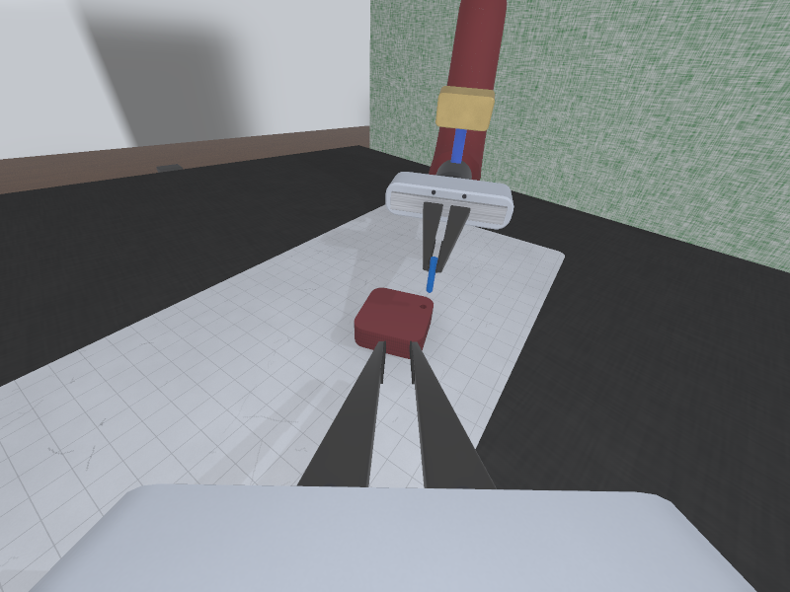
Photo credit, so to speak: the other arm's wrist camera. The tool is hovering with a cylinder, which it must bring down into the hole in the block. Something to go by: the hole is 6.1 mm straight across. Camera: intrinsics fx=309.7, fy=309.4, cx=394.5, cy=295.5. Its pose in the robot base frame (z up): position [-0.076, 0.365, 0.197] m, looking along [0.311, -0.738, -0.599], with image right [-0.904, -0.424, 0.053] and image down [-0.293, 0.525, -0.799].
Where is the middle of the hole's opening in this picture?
(423, 306)
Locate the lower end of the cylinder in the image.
(429, 292)
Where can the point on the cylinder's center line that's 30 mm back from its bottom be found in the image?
(433, 263)
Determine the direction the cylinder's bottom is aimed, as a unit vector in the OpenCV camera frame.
[-0.05, 0.77, 0.63]
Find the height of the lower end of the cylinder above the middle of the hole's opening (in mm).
17 mm
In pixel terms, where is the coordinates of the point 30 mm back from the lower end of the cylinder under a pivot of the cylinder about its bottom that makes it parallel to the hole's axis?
(433, 262)
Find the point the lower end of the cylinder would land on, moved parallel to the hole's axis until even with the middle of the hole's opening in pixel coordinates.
(426, 307)
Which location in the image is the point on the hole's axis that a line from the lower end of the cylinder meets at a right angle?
(425, 291)
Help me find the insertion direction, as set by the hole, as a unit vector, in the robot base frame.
[0.00, 0.00, -1.00]
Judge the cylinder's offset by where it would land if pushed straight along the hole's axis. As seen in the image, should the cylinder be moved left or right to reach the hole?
Left
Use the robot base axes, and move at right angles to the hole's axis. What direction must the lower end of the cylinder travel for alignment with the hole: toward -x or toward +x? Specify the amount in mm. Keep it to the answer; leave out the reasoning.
+x, 3 mm
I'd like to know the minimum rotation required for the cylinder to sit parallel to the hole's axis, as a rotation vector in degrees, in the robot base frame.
[2, 1, 0]
